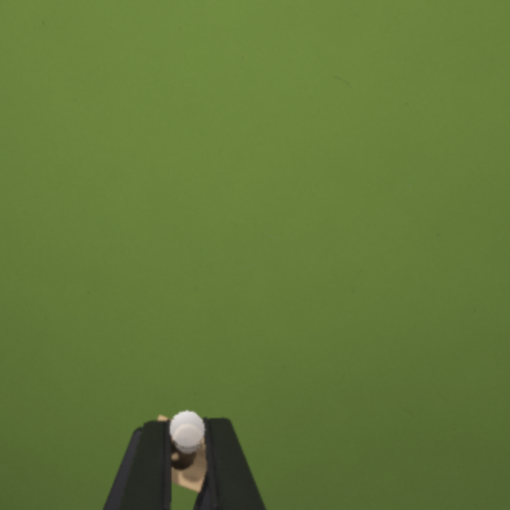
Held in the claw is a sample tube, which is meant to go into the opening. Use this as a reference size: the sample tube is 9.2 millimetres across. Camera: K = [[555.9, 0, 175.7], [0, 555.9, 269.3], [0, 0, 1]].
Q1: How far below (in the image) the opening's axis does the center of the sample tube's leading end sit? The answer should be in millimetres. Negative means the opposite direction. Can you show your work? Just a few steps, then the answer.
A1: Tip at (187, 438), opening at (180, 453)
Gap along the axis ≈ 2.5 mm
Pushed straight in, it lands at (187, 439)
Its miss has a component of 14.8 px up in the image
Scale that way ≈ 3.22 px/mm
Offset = 14.8 / 3.22 = 4.6 mm
Final answer: -4.6
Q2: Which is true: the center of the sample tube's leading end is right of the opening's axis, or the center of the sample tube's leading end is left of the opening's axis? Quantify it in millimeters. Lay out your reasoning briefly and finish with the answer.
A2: Tip at (187, 438), opening at (180, 453)
Gap along the axis ≈ 2.5 mm
Pushed straight in, it lands at (187, 439)
Its miss has a component of 7.7 px right
Scale that way ≈ 3.07 px/mm
Offset = 7.7 / 3.07 = 2.5 mm
Final answer: right, 2.5 mm
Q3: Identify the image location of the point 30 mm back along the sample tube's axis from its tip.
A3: (187, 430)
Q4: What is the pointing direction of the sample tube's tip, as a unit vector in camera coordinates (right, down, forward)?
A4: [0.02, 0.36, 0.93]
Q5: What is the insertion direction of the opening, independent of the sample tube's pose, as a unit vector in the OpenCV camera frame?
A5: [0.02, 0.36, 0.93]
